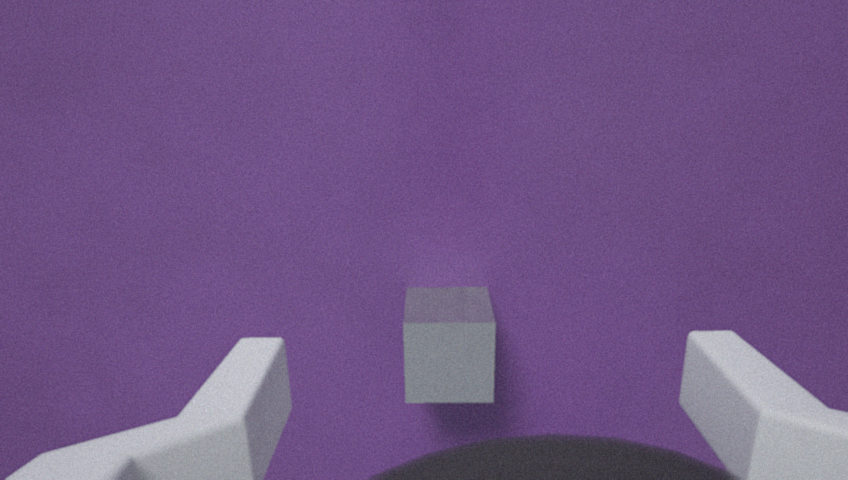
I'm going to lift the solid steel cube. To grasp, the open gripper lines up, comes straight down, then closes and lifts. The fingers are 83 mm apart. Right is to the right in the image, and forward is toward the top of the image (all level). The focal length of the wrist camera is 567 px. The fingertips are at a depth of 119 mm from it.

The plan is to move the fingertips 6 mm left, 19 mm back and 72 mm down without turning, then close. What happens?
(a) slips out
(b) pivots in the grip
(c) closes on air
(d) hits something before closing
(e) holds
e

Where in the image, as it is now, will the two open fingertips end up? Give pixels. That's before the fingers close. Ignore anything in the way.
(326, 310) and (569, 306)

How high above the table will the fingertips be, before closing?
7 mm

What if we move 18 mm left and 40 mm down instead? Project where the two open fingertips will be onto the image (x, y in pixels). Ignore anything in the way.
(258, 297) and (555, 292)

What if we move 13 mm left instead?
(227, 374) and (621, 369)
